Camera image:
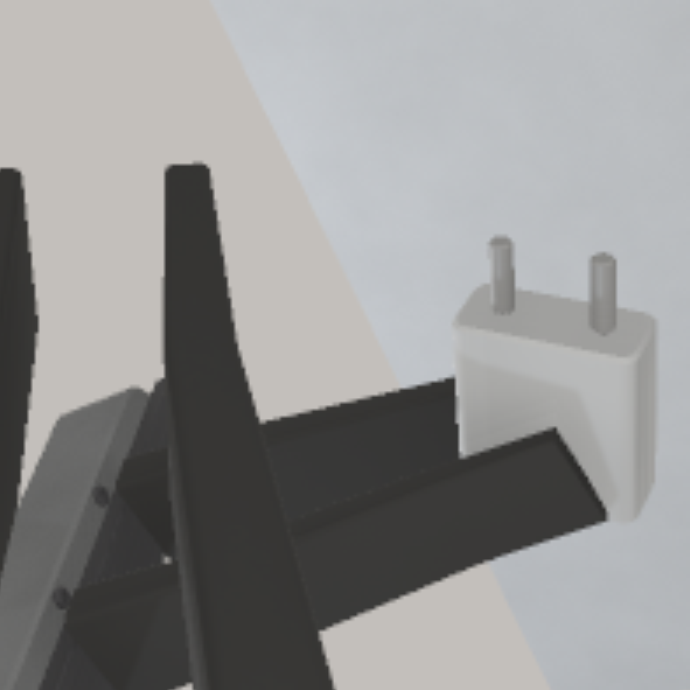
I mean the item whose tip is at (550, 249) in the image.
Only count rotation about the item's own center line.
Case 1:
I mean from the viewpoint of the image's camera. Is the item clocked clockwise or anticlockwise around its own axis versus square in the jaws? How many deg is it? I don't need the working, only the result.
clockwise, 17°
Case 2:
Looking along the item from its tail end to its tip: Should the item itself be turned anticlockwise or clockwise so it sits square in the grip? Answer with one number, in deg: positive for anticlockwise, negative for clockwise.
-17
